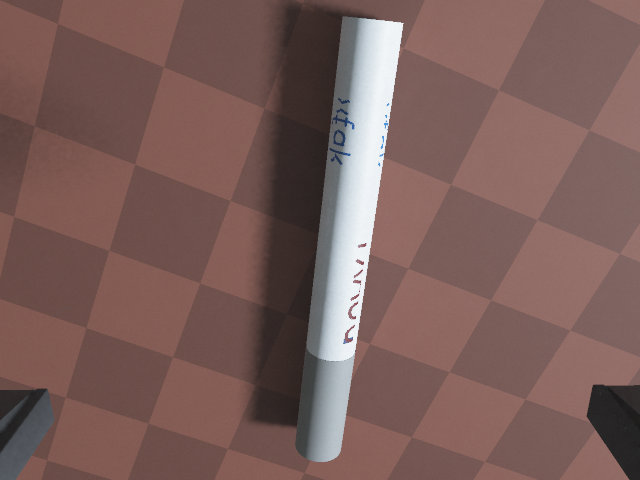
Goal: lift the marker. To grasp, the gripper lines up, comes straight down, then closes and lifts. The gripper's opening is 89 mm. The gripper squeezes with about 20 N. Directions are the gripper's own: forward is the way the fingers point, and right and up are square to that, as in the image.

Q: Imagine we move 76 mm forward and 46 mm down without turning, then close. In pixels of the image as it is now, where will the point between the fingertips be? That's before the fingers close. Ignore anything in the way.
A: (319, 372)

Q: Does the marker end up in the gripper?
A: No.

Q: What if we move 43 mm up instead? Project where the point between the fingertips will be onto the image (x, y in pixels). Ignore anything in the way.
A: (318, 146)

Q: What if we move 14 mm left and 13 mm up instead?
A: (231, 333)
